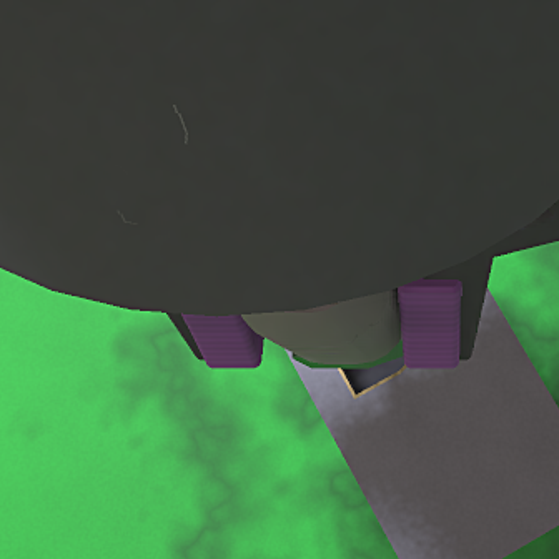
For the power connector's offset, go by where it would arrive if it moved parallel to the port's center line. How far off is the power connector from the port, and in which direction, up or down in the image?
1 mm down
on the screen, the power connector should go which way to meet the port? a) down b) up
b
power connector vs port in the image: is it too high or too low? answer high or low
low
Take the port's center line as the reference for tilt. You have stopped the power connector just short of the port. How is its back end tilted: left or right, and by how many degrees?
Left, 4°
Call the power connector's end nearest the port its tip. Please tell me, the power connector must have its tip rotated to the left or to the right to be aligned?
To the left.
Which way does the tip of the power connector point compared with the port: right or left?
Right
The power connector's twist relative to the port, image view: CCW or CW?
CW
